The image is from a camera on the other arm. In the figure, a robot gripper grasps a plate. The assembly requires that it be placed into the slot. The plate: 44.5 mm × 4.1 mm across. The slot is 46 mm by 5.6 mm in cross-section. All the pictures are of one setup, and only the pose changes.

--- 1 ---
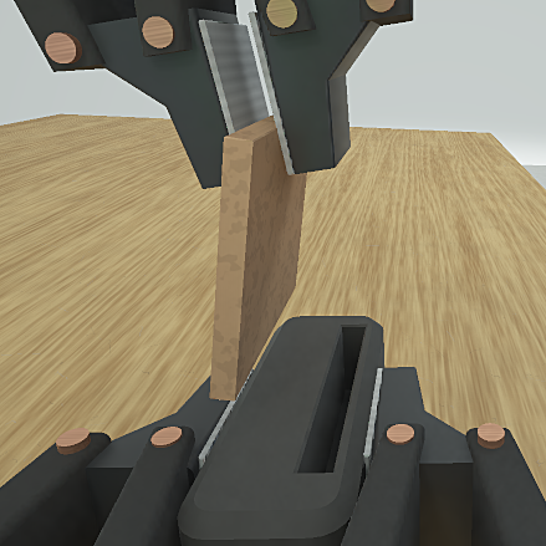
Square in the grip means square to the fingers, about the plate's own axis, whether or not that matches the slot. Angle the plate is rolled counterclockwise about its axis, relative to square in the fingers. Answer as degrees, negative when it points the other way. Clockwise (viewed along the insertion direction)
0.0

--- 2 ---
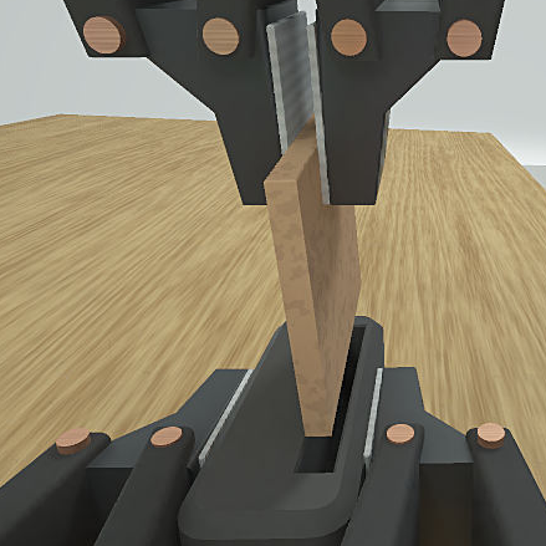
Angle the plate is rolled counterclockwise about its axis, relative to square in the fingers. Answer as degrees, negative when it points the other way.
0.1

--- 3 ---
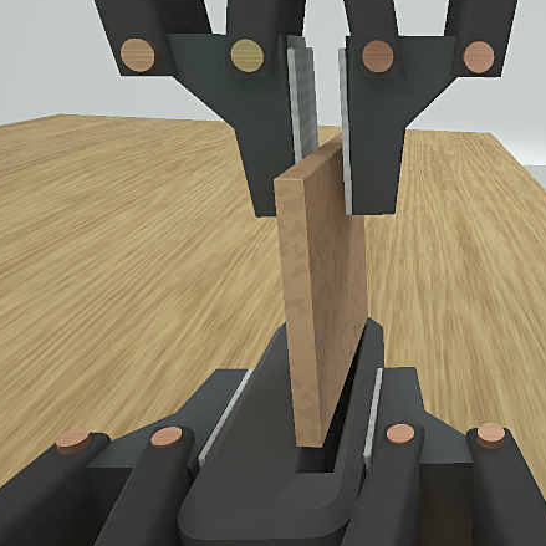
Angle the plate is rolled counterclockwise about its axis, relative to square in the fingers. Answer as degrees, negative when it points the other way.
-7.3

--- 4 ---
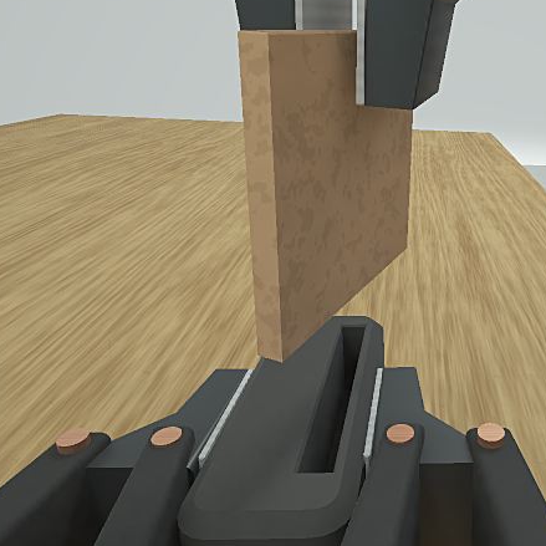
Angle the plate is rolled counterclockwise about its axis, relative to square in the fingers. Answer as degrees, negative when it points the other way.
-10.3

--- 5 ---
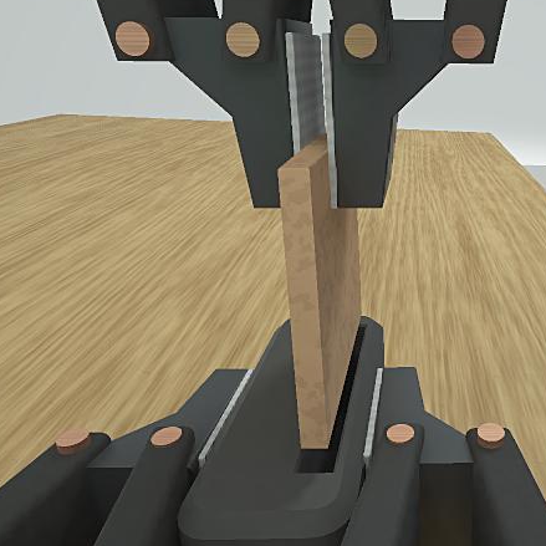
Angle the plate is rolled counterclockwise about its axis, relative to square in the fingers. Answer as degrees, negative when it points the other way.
0.0
